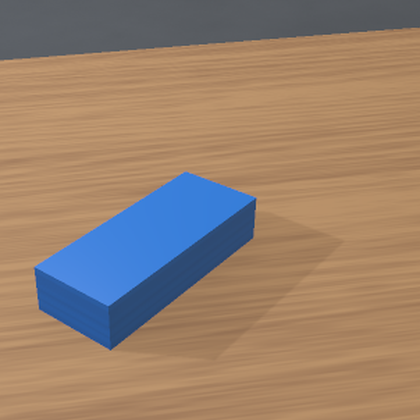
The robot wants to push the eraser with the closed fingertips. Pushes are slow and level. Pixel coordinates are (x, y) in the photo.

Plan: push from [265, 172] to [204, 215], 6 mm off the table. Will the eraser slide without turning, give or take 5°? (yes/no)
yes

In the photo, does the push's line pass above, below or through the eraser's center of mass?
Through it

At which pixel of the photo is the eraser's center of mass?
[152, 251]

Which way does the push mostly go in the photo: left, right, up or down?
left
